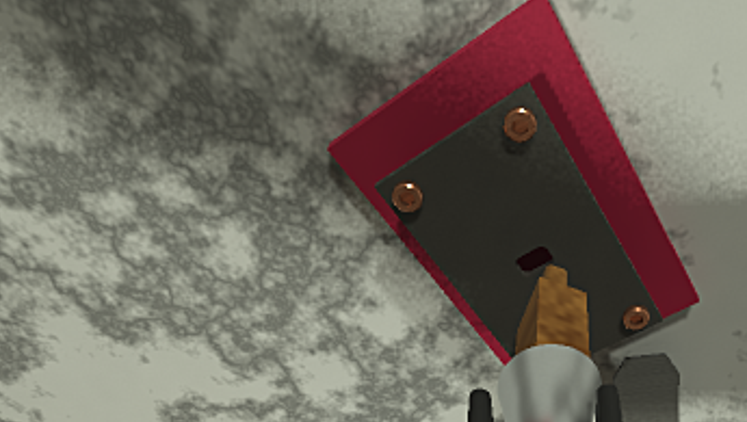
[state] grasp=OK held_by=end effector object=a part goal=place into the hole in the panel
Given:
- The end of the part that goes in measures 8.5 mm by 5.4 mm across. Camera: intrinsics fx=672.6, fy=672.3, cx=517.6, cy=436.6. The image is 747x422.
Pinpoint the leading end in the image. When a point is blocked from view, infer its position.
(551, 282)

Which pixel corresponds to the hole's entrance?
(534, 261)

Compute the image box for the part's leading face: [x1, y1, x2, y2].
[537, 265, 566, 298]

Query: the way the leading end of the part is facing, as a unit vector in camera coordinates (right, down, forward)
[0.05, -0.66, 0.75]

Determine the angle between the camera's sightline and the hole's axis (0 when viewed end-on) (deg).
31°

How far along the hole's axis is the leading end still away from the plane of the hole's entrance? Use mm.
13.1 mm

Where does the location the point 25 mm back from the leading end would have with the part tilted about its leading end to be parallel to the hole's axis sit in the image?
(555, 348)

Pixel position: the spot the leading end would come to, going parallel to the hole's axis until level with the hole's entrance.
(549, 252)

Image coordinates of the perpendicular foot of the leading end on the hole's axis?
(535, 291)

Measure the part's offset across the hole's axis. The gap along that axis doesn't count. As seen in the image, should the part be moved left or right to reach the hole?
Left

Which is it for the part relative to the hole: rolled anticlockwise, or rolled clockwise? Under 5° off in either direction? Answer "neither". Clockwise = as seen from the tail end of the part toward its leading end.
Anticlockwise

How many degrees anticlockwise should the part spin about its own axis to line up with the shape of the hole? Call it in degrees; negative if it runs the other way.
-39

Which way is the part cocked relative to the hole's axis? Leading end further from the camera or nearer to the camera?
Further

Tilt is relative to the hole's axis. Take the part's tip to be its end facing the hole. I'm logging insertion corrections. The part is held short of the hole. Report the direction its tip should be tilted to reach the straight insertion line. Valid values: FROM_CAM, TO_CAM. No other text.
TO_CAM

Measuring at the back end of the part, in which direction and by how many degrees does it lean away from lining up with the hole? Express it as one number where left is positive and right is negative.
+2°

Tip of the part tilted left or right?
Right

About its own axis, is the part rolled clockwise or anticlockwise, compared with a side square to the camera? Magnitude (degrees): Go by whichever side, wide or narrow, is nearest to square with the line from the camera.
Clockwise, 20°

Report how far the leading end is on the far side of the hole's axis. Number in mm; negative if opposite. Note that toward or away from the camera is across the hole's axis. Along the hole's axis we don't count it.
-2.3

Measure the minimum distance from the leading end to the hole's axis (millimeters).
4.5 mm
